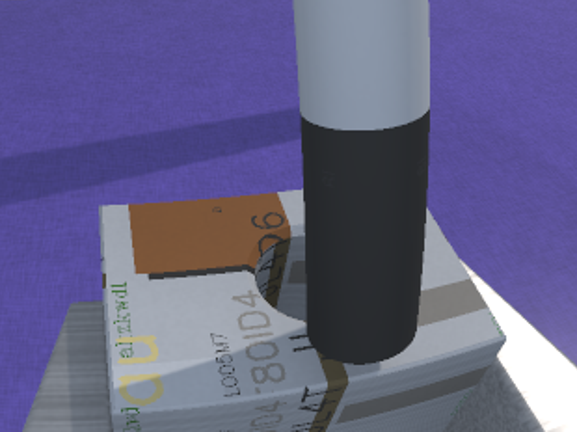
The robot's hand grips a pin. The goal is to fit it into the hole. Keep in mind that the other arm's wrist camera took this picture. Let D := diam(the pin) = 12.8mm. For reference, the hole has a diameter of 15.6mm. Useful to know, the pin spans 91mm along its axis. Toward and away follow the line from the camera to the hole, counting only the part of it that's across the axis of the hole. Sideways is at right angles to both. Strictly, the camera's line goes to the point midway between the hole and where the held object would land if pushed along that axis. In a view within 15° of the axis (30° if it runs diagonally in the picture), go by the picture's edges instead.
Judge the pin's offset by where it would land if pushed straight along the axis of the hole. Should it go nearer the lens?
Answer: No
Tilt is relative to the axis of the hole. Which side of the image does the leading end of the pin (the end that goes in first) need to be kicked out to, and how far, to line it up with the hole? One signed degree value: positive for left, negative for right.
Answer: 13.1°
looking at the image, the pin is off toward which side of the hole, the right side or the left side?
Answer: the right side
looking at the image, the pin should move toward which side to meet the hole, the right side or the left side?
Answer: the left side
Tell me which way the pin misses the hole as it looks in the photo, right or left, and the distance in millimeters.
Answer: Right, 8.3 millimeters
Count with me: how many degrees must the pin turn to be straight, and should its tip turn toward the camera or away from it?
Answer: 11.6 degrees, away from the camera.
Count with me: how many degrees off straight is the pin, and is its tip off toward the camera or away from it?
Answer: 11.6 degrees, toward the camera.
